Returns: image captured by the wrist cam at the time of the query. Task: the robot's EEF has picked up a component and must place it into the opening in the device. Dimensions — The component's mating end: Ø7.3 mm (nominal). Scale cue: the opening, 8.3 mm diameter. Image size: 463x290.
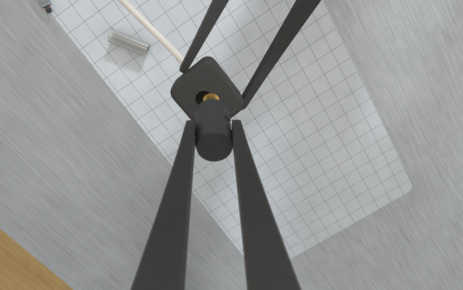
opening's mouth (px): (204, 99)
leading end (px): (211, 100)
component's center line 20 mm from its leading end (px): (212, 125)
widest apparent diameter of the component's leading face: 16 px
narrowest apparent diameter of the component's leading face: 14 px
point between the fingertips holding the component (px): (213, 126)
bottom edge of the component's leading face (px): (211, 107)
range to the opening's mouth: 15.4 cm
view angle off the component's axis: 29°
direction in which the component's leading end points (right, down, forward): [-0.09, -0.60, 0.80]
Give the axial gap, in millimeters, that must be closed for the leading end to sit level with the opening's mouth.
Can't tell exactly from nearly end-on: probably 0 to 11 mm. A look from the side would help.
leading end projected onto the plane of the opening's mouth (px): (210, 96)
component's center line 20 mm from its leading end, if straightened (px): (211, 112)
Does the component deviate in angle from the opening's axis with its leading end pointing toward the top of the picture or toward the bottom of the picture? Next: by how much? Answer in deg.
16° up
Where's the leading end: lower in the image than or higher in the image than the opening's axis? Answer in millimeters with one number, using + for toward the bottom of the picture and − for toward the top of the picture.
-1.3
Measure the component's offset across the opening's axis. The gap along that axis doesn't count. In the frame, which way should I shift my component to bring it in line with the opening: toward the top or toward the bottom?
bottom
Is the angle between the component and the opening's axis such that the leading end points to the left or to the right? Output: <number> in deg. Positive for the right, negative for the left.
-1
